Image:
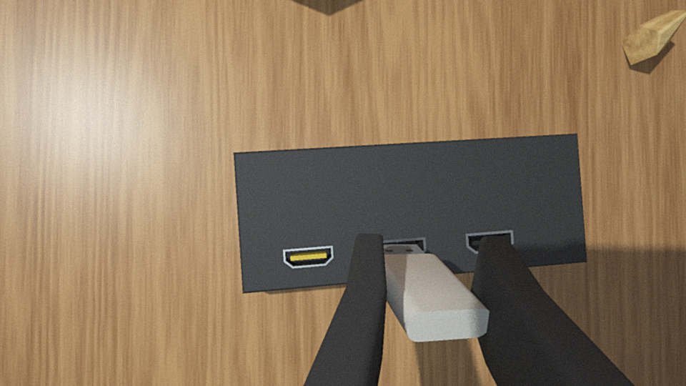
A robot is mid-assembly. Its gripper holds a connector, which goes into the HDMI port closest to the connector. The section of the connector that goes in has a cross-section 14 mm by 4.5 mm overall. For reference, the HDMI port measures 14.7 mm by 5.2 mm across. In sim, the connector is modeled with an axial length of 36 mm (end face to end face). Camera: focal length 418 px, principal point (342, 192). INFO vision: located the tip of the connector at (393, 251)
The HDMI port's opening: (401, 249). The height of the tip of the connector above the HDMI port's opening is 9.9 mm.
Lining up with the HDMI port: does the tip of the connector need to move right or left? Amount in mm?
right, 5.0 mm
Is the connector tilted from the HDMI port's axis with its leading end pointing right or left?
left
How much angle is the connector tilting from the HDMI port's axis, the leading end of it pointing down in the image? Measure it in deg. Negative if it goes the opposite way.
-19
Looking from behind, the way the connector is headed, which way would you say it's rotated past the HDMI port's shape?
Clockwise.
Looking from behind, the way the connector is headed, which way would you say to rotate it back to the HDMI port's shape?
Counterclockwise.
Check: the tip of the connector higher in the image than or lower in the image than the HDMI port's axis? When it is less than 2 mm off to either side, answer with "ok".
ok
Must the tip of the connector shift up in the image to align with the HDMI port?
no
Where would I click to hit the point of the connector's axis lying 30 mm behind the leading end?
(437, 308)
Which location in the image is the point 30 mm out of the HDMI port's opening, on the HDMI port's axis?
(431, 263)
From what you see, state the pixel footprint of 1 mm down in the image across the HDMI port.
3.1
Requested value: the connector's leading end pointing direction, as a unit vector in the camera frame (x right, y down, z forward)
[-0.23, -0.31, 0.92]
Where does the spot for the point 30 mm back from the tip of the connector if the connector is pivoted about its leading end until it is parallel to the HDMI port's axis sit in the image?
(423, 267)
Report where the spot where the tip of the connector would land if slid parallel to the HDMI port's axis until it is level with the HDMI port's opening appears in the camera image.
(386, 247)
